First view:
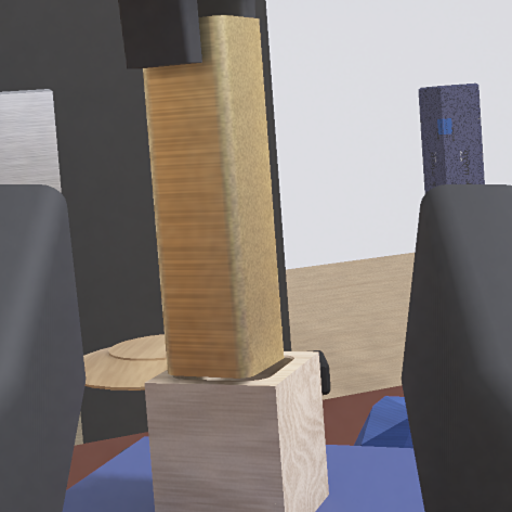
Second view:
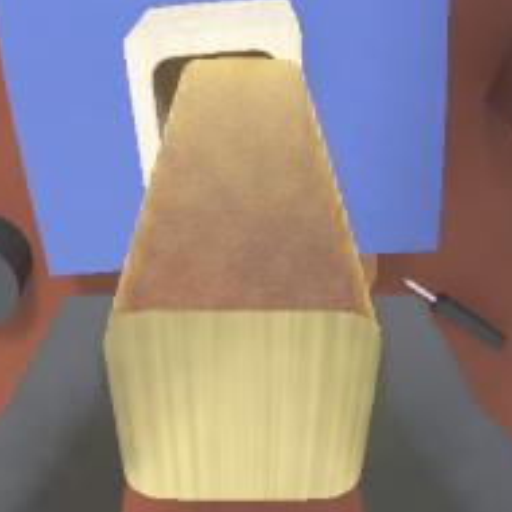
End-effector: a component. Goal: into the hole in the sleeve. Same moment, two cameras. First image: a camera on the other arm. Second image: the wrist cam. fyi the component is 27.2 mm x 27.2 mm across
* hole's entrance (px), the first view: (234, 366)
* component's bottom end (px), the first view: (226, 365)
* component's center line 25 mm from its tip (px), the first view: (219, 278)
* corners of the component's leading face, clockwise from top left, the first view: (162, 375), (206, 352), (288, 355), (249, 379)
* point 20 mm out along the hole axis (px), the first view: (229, 299)
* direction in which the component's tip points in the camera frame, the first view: [0.08, 0.99, 0.07]
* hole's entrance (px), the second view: (218, 114)
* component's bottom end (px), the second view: (242, 115)
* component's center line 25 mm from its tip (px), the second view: (242, 155)
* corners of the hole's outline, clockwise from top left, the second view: (148, 60), (277, 49), (284, 167), (164, 176)
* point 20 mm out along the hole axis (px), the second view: (215, 144)
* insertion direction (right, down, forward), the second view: [0.00, -0.55, 0.83]
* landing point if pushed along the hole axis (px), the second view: (242, 113)
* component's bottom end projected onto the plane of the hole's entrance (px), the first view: (227, 371)
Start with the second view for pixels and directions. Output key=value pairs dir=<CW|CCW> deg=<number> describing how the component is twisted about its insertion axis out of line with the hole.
dir=CW deg=4
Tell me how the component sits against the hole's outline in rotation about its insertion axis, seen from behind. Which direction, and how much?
Clockwise, 4 degrees
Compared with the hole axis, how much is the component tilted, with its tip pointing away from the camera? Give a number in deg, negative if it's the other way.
0
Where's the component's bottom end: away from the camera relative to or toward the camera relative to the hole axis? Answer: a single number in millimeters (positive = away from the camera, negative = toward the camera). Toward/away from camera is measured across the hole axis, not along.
-0.6
